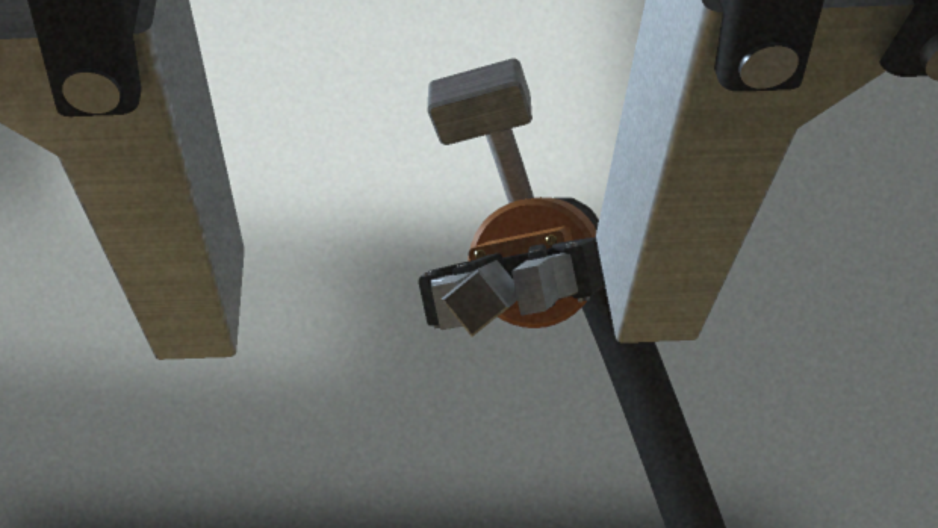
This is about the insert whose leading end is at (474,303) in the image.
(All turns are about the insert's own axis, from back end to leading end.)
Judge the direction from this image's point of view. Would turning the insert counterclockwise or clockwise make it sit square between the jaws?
clockwise

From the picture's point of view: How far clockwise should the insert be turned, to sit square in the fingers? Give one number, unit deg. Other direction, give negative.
28
